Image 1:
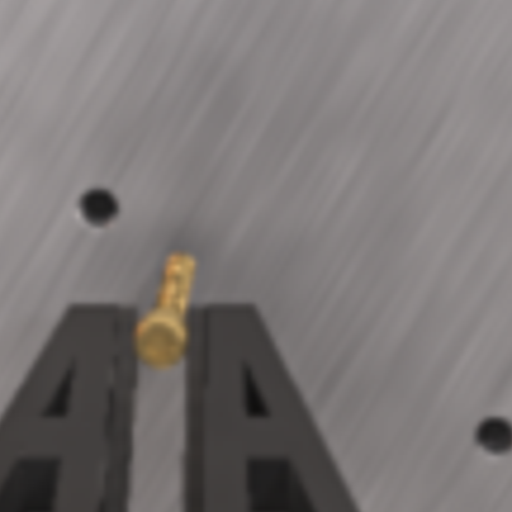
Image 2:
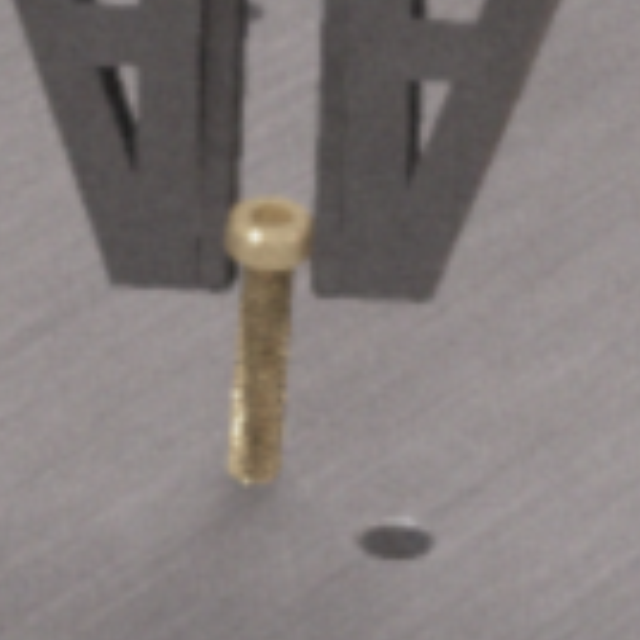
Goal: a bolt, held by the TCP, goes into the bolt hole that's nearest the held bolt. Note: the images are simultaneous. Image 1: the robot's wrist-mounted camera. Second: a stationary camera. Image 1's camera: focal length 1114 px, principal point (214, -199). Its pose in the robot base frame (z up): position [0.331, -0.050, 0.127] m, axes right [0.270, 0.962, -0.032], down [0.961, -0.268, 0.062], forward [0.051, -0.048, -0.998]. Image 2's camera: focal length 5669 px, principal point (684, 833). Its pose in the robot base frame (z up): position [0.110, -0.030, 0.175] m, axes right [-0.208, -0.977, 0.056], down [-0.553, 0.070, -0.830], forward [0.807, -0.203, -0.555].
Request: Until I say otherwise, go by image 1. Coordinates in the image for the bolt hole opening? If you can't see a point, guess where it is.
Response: (98, 208)
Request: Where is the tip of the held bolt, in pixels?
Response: (180, 266)
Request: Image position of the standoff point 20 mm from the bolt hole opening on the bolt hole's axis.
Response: (66, 308)
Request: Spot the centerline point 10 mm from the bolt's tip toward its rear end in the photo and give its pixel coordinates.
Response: (169, 310)
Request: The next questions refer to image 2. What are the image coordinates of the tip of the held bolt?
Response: (254, 469)
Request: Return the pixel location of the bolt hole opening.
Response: (396, 539)
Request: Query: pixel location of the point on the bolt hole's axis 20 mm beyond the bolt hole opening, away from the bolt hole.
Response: (406, 217)
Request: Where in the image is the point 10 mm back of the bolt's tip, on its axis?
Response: (264, 319)
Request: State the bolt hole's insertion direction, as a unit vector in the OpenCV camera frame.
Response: [-0.06, 0.83, 0.55]
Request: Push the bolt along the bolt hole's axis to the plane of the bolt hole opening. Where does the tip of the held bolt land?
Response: (254, 473)
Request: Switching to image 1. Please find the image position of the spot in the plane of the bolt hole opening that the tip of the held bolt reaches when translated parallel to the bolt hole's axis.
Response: (181, 265)
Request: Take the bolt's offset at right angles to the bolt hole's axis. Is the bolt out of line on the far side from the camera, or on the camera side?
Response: On the far side from the camera, 3.9 mm.
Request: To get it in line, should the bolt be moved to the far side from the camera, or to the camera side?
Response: To the camera side, 3.9 mm.
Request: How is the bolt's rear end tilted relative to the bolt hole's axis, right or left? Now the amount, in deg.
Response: 4° left
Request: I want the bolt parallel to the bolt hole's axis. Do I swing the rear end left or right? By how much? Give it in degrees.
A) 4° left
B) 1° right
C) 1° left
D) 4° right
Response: D
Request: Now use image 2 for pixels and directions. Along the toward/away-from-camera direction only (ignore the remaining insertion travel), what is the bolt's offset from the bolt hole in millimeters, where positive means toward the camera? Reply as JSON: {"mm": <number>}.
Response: {"mm": -6.8}
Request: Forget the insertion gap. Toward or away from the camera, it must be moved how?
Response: Toward the camera
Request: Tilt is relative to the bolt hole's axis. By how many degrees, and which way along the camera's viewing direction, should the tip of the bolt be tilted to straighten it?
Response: 4° toward the camera
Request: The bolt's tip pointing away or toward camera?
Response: away
